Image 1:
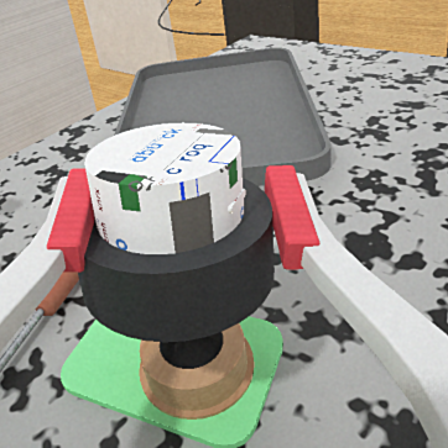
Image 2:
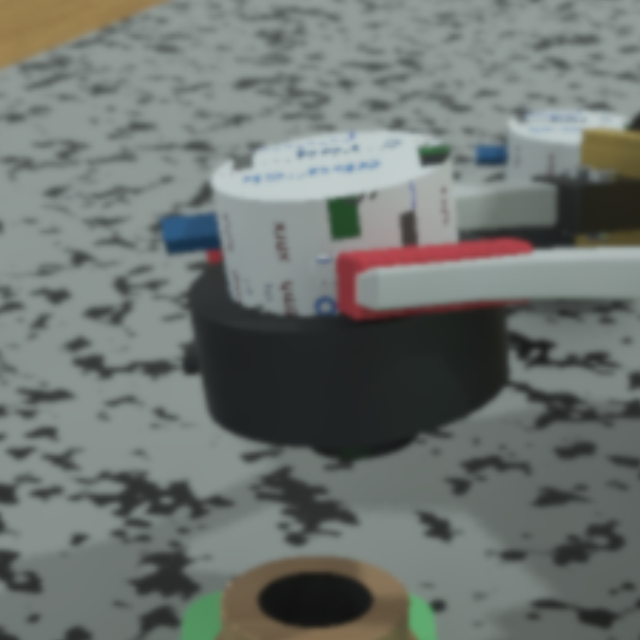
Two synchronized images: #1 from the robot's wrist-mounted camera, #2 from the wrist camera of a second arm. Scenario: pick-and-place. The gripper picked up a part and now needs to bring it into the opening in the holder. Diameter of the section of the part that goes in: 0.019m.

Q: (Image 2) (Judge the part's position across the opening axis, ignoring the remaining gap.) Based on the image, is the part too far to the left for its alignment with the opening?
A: No

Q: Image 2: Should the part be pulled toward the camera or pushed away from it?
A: pulled

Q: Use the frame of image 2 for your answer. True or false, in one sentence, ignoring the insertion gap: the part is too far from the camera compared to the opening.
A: True, it is too far from the camera.

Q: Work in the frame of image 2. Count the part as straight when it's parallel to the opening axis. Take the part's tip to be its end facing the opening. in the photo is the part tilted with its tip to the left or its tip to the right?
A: right

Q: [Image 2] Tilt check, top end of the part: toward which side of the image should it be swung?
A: Right

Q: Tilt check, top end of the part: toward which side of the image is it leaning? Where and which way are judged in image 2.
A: Left
